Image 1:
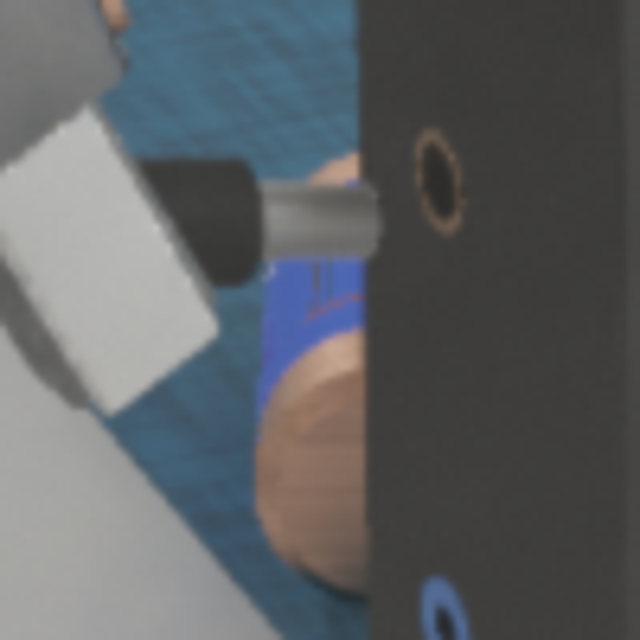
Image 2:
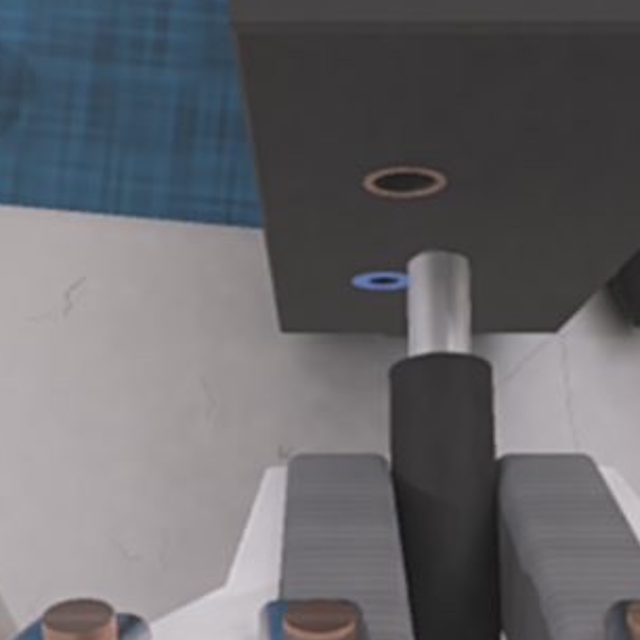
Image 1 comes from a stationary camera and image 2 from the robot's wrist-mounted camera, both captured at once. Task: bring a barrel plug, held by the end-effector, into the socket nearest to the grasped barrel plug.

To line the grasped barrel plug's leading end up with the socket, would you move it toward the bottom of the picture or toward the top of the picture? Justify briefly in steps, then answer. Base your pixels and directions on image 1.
Tip at [372, 219], socket at [439, 182]
Gap along the axis ≈ 6.9 mm
Pushed straight in, it lands at [458, 200]
Its miss has a component of 22.1 px toward the bottom of the picture
Scale that way ≈ 14.12 px/mm
Offset = 22.1 / 14.12 = 1.6 mm
Answer: Up
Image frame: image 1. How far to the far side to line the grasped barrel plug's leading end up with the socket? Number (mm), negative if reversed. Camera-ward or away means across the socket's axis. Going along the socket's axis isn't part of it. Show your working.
Image 1: tip at [372, 219], socket at [439, 182]
Image 2: tip at [437, 257], socket at [404, 182]
Let g be the gap along the axis, d the offset away from image 1's camera, and s the offset downward in image 1
s ≈ 1.6 mm
In image 1 it looks 5.2 mm out along the axis: 0.91 g + 0.41 d = 5.2
In image 2 it looks 3.0 mm across the axis (right is positive): -0.92 d + 0.38 s = 3.0
Solving: g = 6.9 mm, d = -2.6 mm
Answer: 2.6
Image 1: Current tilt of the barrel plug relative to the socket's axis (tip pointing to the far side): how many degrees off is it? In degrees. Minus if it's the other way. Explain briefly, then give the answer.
If it were straight, the barrel plug would be seen about 67° from end-on
It's seen about 62° from end-on
Its tail end leans 67 - 62 = 5° to the near side, so its tip points to the far side
Answer: 5
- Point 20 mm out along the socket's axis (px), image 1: [188, 237]
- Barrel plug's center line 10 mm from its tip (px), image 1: [248, 222]
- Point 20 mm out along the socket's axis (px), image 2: [405, 400]
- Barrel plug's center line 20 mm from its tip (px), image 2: [442, 468]
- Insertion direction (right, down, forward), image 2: [0.00, -1.00, 0.03]
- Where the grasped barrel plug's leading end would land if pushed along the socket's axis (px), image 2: [437, 183]
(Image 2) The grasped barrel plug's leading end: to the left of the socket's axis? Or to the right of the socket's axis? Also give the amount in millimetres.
Right, 3.0 mm
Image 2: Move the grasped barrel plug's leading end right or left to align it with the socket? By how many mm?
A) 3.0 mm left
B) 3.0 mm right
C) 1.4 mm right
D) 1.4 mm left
A
